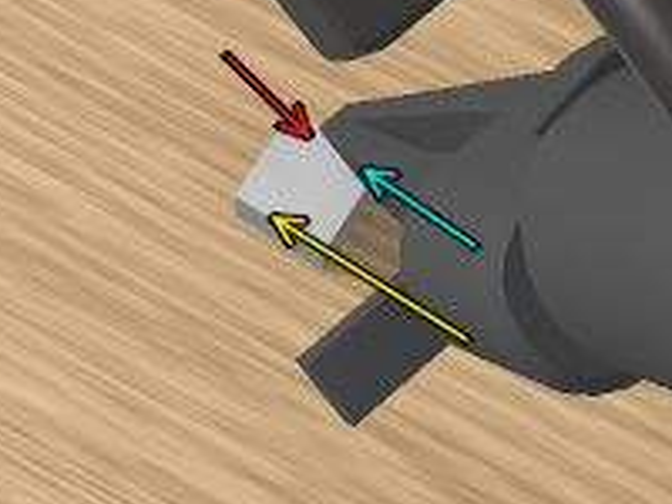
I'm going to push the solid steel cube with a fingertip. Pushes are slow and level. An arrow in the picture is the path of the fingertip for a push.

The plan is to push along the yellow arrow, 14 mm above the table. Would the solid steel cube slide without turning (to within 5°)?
No
